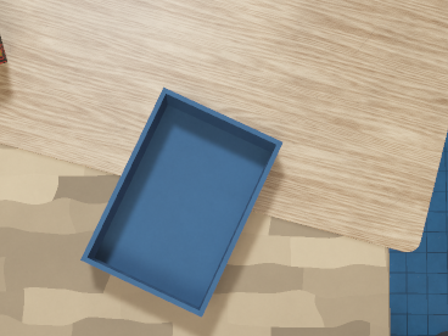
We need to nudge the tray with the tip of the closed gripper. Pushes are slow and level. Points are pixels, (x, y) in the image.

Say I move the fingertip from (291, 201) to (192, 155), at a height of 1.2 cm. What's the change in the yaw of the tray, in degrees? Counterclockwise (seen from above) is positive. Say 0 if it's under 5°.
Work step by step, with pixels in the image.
In the image, it goes mostly left.
The center of mass is at (183, 203).
The push's line passes above the center of mass.
Pushing left, above the center of mass, turns it counterclockwise.
Answer: 35
